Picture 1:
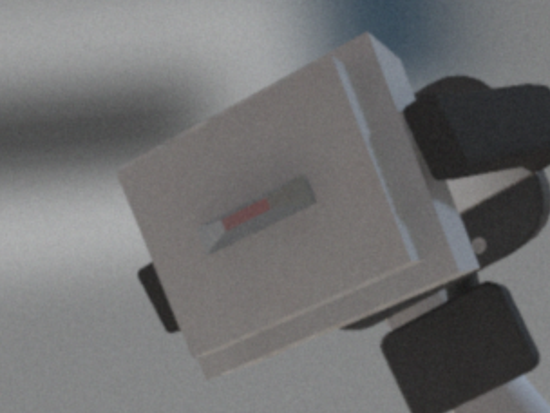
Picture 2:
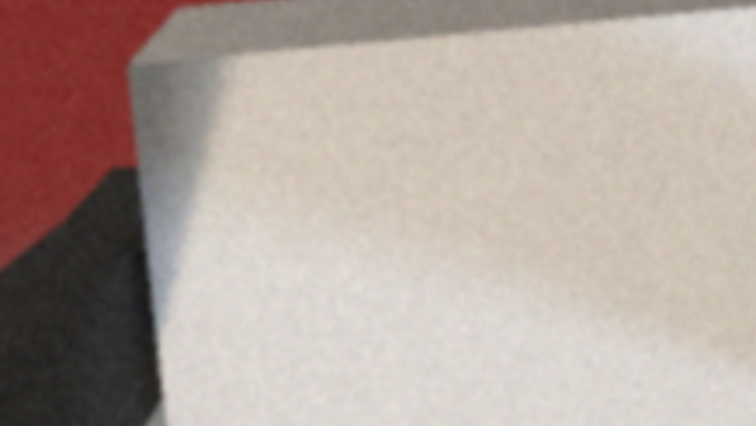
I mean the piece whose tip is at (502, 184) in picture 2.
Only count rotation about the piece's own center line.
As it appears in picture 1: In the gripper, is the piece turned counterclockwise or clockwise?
Clockwise
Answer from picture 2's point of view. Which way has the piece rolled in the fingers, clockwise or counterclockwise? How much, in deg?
Counterclockwise, 4.5°
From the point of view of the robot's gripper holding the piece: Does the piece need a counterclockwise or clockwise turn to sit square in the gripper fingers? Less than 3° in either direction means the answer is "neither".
Clockwise
